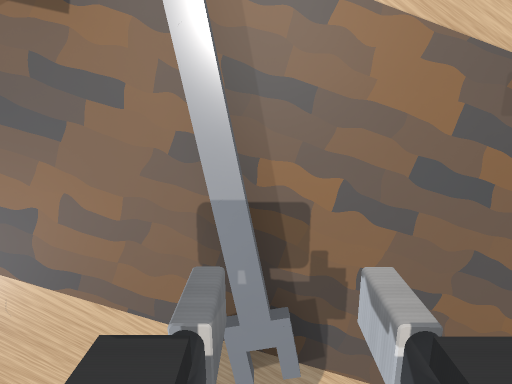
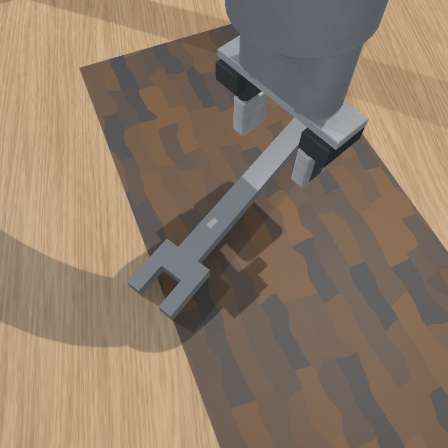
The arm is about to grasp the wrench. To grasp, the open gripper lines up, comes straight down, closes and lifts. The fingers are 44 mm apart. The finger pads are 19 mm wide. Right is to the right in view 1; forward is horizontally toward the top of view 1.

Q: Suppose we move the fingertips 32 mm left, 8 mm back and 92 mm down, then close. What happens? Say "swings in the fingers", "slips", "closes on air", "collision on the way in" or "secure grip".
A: secure grip

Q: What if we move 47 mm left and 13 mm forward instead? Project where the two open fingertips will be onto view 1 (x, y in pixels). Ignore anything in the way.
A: (81, 257) and (216, 258)

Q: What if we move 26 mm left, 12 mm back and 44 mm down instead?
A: (182, 266) and (274, 266)

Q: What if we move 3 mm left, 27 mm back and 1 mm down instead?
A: (220, 362) and (345, 362)
